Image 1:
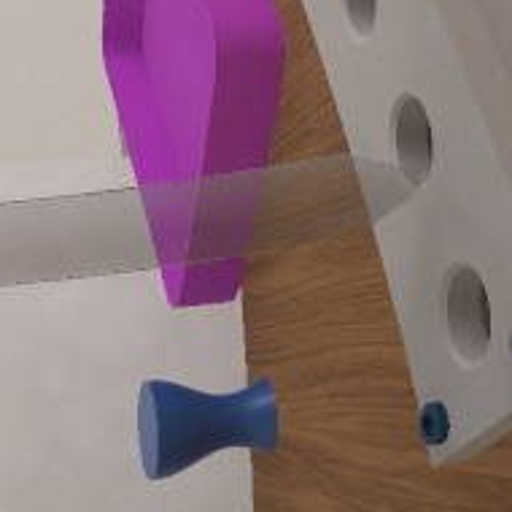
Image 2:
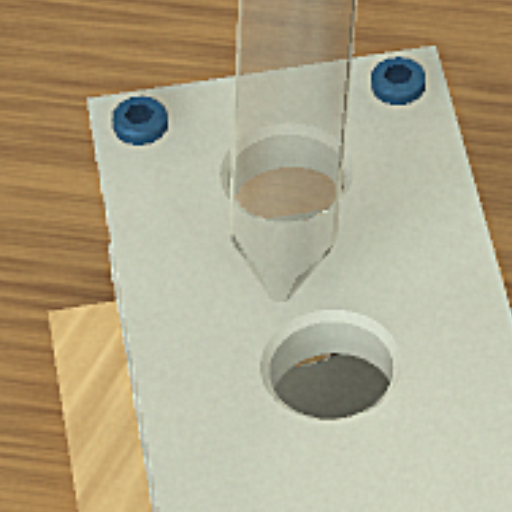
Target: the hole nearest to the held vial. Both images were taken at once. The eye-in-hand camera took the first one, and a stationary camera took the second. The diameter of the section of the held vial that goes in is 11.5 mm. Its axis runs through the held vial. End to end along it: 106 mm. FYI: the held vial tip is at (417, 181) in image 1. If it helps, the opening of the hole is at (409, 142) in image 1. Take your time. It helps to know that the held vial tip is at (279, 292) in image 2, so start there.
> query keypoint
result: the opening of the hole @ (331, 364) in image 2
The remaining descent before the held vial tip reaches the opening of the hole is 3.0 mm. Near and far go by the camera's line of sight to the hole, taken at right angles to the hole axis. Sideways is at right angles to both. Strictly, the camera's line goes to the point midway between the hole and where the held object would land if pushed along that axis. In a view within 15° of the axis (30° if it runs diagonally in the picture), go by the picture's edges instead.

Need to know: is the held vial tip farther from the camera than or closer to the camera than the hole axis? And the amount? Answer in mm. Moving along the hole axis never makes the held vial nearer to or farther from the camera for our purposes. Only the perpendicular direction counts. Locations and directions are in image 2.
Farther, 8 mm
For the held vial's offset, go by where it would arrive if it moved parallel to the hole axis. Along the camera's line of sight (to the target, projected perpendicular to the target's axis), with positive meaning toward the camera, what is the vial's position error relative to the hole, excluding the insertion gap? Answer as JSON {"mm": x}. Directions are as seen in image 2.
{"mm": -8}
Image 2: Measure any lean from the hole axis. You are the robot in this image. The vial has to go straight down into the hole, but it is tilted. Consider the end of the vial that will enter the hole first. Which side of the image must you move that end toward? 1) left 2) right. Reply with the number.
2
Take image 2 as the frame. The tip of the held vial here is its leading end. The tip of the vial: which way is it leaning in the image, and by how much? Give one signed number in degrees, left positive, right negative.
5.3°
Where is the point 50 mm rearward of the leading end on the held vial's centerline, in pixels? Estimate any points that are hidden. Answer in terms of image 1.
(68, 237)
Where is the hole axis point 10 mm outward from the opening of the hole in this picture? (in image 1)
(349, 151)
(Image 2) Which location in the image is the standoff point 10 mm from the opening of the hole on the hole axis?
(327, 305)
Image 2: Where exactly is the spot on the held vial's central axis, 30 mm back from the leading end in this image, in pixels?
(291, 98)
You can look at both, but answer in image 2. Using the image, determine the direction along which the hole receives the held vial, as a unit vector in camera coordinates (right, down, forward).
[0.02, 0.67, 0.74]
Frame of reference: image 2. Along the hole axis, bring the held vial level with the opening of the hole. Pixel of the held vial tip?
(280, 309)
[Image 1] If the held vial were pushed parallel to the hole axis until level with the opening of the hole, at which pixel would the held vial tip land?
(435, 178)
